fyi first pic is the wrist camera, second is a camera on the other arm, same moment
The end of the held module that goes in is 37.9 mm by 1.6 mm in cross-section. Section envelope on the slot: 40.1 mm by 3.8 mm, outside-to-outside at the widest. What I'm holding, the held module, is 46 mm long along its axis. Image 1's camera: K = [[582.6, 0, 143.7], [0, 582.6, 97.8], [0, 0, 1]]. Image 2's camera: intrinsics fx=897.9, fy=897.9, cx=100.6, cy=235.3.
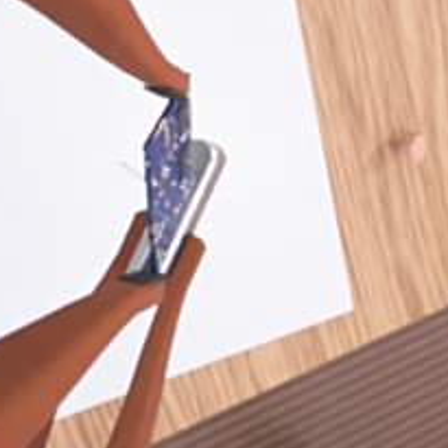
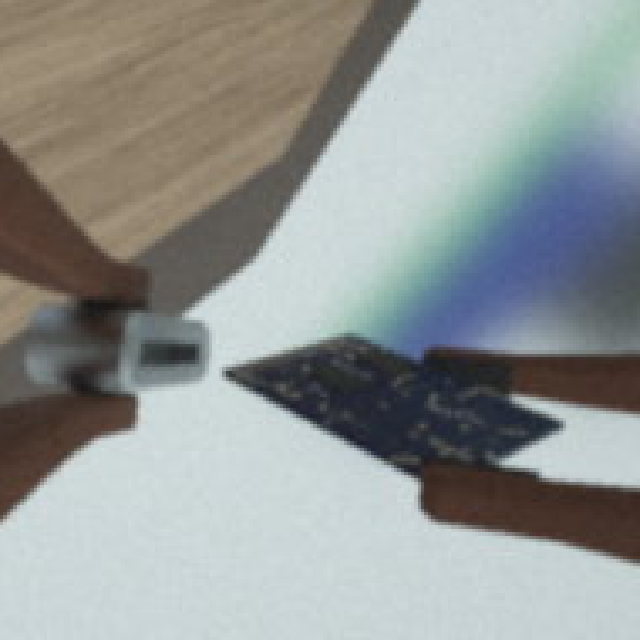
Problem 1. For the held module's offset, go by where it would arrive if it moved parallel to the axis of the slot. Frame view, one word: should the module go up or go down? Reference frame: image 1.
down
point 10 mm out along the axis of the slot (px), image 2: (232, 360)
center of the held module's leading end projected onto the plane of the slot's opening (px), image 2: (214, 344)
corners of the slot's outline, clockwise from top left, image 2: (142, 341), (200, 343), (198, 363), (139, 366)
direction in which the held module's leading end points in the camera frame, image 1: [0.28, -0.41, 0.87]
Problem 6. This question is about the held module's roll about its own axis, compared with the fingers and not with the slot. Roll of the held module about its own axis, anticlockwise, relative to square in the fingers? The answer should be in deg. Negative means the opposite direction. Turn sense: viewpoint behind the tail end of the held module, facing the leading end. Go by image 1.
2
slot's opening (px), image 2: (174, 353)
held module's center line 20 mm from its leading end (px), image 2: (373, 392)
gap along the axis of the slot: 15.1 mm
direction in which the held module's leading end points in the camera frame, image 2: [-0.61, -0.26, 0.75]
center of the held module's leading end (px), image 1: (190, 128)
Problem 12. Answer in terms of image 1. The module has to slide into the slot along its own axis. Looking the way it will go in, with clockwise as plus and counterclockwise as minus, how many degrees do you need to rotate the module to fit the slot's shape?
+19°
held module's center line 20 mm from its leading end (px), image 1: (174, 161)
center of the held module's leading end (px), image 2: (289, 352)
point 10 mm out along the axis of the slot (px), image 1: (156, 225)
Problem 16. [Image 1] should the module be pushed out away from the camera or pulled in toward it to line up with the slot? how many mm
pushed out away from the camera, 10.2 mm
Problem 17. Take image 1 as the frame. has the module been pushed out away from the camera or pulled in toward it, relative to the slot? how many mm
pulled in toward the camera, 10.2 mm
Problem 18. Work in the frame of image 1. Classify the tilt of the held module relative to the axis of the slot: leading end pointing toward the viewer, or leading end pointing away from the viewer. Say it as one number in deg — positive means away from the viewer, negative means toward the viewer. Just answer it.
5
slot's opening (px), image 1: (166, 224)
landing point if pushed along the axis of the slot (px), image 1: (203, 133)
